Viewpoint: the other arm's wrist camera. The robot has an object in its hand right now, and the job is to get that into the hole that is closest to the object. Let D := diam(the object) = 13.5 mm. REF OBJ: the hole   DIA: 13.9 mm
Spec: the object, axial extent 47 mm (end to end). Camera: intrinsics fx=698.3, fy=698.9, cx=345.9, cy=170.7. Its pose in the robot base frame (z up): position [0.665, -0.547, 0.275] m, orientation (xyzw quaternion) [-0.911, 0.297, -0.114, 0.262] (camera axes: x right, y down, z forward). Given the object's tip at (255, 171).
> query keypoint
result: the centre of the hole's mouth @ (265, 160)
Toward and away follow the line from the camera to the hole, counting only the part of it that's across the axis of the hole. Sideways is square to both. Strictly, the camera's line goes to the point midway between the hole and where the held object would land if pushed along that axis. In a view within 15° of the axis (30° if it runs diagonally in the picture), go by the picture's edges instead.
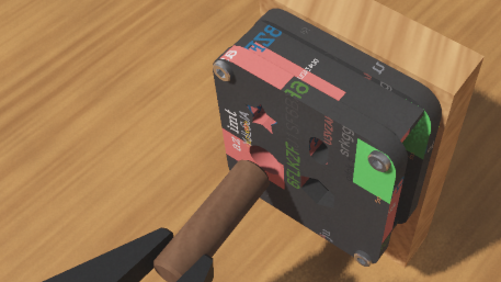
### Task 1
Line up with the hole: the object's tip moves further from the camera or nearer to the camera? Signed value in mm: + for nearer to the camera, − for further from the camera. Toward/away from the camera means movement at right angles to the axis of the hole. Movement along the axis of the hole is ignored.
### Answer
1.2

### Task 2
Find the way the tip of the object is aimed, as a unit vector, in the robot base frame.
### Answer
[0.92, 0.38, -0.02]

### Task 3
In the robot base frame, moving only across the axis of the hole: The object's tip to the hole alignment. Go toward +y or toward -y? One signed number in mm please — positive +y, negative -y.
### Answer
-0.3

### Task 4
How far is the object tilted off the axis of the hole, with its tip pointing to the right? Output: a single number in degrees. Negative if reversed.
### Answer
-3

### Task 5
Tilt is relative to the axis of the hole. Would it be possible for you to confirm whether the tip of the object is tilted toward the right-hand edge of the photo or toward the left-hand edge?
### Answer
It is tilted toward the left-hand edge.

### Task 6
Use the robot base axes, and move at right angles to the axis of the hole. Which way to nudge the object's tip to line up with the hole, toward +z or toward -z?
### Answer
+z

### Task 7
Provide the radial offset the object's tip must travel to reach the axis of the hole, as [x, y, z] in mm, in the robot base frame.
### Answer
[0.1, -0.3, 1.1]

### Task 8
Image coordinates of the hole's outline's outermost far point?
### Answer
(259, 166)

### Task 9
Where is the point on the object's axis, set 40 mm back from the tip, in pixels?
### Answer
(182, 259)

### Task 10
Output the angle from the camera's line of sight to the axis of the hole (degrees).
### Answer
65 deg

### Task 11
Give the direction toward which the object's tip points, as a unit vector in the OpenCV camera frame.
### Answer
[0.51, -0.70, 0.51]

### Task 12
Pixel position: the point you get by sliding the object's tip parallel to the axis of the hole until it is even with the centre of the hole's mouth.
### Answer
(264, 161)
